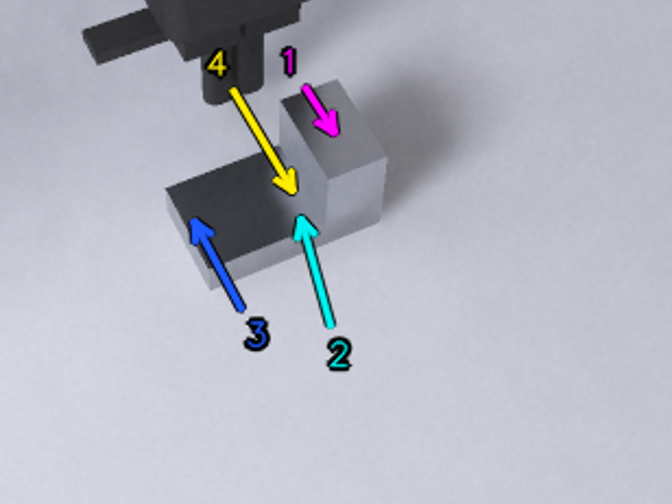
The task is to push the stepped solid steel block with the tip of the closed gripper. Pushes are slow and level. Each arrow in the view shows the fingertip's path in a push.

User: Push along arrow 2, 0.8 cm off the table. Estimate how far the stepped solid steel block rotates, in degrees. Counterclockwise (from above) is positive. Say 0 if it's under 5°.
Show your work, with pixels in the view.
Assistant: The push goes from (330, 325) to (301, 219).
In the view, it goes mostly up.
The center of mass is at (295, 184). Projected to the push's height, it's at (294, 196).
The push's line passes through the center of mass.
Pushing up, through the center of mass, slides it with almost no turn.
Answer: 0
